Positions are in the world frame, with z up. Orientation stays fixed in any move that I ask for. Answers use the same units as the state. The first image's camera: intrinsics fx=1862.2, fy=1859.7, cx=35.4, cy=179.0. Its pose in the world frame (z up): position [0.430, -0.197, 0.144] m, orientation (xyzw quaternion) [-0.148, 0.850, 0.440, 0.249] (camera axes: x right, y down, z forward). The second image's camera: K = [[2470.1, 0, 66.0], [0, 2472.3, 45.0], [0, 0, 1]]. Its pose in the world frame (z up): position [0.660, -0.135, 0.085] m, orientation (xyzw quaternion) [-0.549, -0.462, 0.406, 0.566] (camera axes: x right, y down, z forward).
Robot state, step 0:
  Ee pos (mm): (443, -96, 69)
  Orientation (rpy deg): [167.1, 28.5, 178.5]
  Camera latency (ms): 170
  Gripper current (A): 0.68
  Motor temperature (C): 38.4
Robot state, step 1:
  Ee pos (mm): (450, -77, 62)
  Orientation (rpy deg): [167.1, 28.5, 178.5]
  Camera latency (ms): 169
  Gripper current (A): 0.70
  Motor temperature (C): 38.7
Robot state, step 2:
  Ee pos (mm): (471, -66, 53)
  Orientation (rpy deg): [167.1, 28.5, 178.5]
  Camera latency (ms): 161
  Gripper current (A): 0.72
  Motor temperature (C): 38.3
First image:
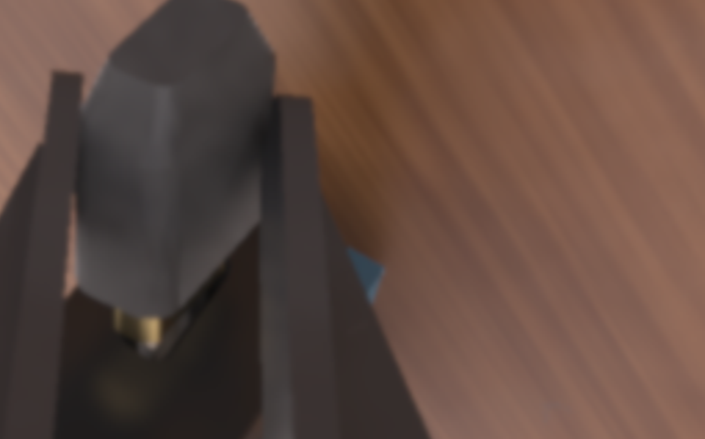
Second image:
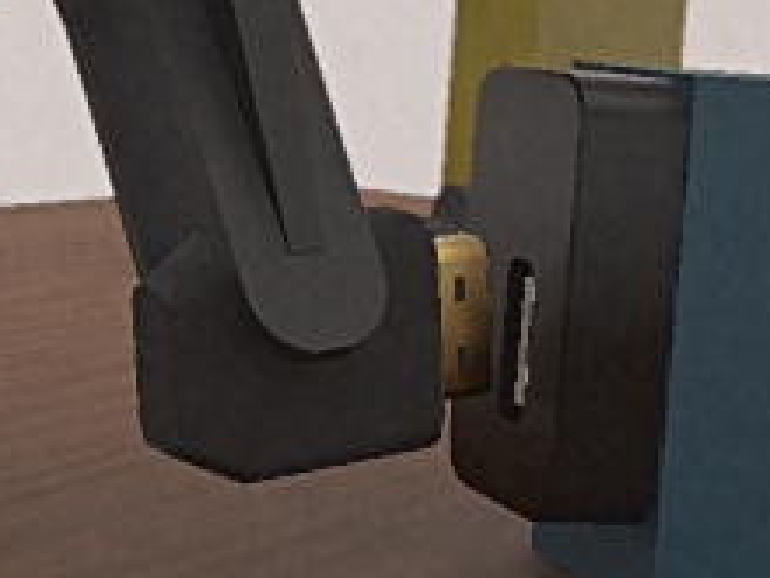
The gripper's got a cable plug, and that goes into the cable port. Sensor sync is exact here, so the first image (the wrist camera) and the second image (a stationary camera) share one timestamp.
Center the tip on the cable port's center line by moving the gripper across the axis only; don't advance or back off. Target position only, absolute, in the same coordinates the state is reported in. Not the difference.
(471, -66, 51)

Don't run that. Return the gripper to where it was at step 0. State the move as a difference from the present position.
(-28, -30, 16)

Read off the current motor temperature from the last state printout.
38.3 C
